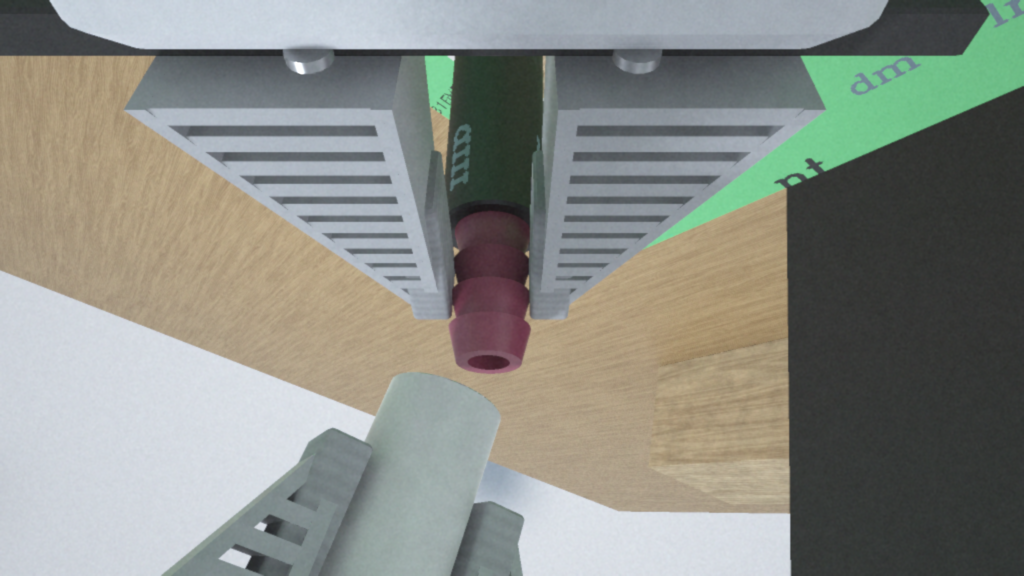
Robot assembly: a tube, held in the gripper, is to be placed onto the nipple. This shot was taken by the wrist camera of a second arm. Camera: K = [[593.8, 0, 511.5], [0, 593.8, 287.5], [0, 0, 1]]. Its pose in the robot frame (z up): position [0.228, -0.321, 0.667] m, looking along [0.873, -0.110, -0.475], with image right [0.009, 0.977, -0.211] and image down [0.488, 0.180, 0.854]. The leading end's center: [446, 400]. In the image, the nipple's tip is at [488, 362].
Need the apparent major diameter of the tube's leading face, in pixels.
115
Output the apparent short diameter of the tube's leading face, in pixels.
41
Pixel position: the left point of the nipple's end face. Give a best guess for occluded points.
[455, 361]
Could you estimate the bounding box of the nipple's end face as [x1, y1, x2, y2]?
[455, 350, 521, 373]
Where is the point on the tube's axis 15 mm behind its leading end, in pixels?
[414, 484]
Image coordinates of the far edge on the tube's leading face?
[445, 419]
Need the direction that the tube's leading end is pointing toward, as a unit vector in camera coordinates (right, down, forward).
[0.29, -0.80, 0.53]
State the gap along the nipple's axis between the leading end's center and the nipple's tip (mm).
7.7
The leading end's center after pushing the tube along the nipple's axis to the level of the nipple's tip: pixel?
[449, 359]
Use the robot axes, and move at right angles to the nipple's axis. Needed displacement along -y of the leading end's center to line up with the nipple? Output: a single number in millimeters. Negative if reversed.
-6.9
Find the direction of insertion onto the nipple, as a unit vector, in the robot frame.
[-0.03, -0.20, -0.98]
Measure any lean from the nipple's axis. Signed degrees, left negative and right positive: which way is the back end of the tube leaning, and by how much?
-16°
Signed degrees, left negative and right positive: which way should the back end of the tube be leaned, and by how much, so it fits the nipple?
+16°
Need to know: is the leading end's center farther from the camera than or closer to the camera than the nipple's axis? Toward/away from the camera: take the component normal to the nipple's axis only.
closer
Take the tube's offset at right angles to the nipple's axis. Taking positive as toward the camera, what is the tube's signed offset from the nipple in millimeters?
+1.0 mm
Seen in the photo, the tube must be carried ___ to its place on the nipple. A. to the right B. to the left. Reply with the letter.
A
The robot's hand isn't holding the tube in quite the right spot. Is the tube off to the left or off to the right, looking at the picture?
It's off to the left.
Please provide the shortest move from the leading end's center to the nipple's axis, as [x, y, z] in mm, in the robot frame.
[1.7, 6.9, -1.4]
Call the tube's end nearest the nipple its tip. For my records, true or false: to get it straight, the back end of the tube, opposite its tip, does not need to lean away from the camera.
False
